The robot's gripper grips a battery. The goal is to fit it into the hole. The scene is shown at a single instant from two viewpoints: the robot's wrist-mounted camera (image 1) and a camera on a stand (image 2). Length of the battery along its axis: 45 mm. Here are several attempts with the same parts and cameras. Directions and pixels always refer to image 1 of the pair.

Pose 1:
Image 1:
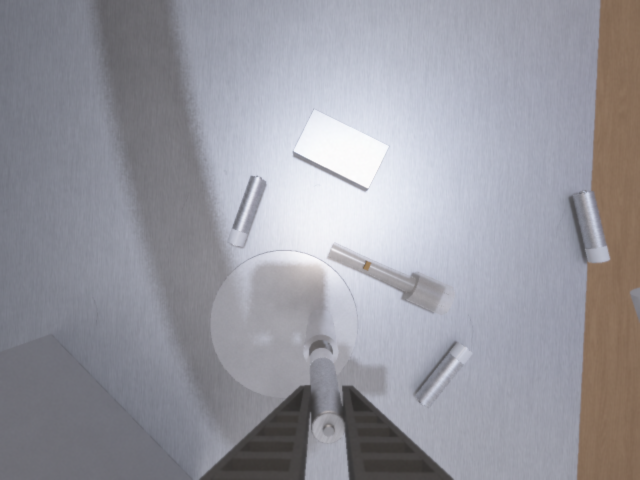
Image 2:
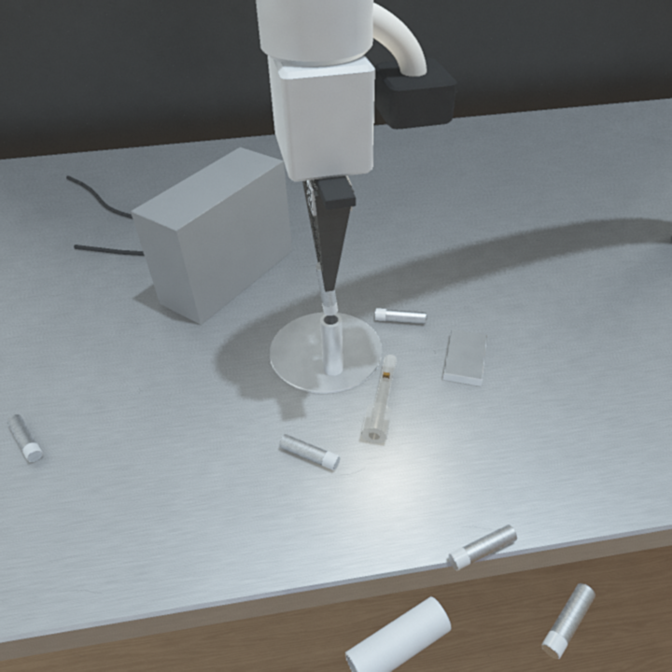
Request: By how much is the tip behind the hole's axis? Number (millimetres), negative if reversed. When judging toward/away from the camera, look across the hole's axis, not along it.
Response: -0.1
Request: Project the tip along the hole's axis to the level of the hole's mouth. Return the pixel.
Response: (321, 351)

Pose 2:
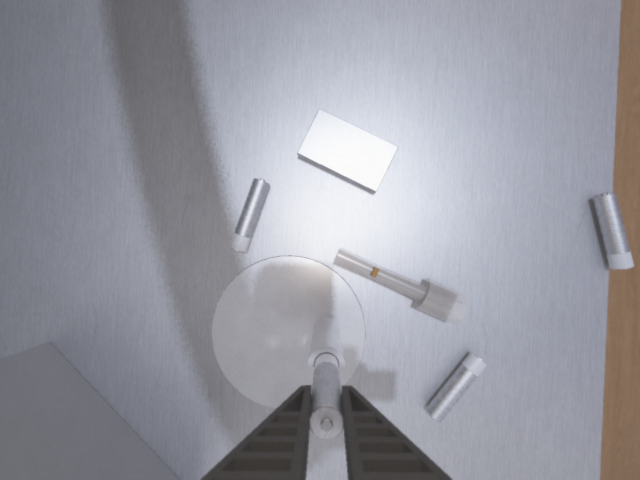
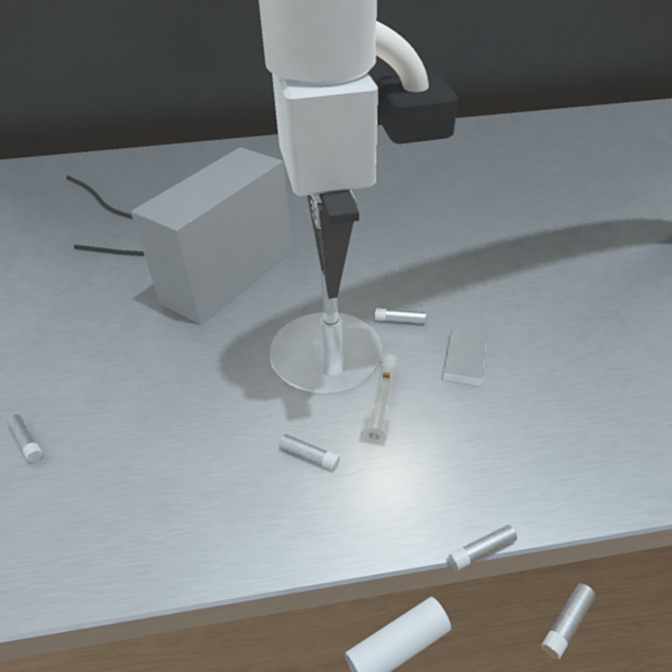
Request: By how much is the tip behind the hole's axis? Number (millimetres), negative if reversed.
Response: 0.0
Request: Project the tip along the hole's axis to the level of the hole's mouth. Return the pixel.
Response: (326, 364)
